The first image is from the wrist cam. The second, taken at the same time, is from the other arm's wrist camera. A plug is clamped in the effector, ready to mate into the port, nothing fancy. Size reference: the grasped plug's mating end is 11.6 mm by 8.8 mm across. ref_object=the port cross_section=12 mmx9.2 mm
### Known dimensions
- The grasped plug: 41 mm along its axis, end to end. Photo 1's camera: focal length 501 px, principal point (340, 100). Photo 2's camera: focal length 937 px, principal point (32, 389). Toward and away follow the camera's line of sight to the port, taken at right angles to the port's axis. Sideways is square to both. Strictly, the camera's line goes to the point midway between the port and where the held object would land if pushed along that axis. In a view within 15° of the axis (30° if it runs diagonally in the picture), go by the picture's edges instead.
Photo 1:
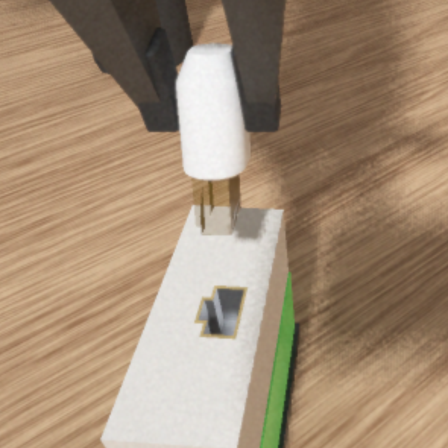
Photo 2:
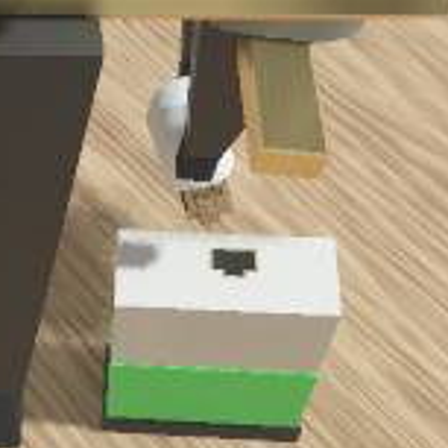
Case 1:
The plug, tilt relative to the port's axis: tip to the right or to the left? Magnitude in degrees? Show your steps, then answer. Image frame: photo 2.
Tip at (209, 207)
30 mm back along its center line: (186, 125)
If it were straight, that would be at (225, 122)
The difference has a component of 37.2 px to the left
At about 4.24 px/mm, that's 37.2 / 4.24 = 8.8 mm
Its top leans asin(8.8 / 30) = 17° that way, so its tip points to the right
Answer: right, 17 deg
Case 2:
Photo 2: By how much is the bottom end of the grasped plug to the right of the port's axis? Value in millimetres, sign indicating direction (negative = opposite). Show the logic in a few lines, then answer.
Tip at (209, 207), port at (233, 259)
Gap along the axis ≈ 21.4 mm
Pushed straight in, it lands at (200, 258)
Its miss has a component of 32.9 px to the left
Scale that way ≈ 3.58 px/mm
Offset = 32.9 / 3.58 = 9.2 mm
Answer: -9.2
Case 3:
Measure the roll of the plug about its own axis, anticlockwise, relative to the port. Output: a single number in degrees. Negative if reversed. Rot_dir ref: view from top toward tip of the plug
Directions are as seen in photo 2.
3
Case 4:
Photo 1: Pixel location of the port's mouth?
(224, 311)
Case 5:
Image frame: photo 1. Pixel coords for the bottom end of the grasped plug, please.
(222, 221)
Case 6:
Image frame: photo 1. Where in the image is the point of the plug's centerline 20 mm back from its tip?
(217, 142)
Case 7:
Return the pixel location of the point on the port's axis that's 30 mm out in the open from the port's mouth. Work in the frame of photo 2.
(250, 186)
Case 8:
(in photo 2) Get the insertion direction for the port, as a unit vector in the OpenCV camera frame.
[0.04, 0.51, 0.86]
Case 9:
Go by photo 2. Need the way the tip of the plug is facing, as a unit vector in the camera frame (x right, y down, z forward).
[0.33, 0.50, 0.80]
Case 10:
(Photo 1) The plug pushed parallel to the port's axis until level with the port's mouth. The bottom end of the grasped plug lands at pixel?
(233, 277)
